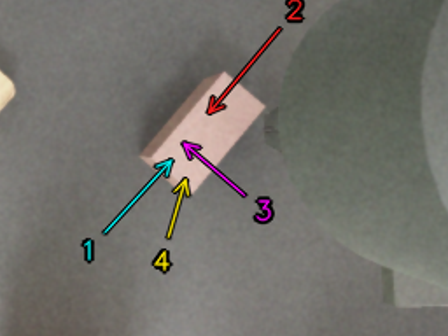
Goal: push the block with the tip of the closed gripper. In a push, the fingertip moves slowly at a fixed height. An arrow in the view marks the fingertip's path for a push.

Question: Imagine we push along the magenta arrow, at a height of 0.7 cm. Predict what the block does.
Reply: It slides, and turns clockwise by about 40° (seen from above).
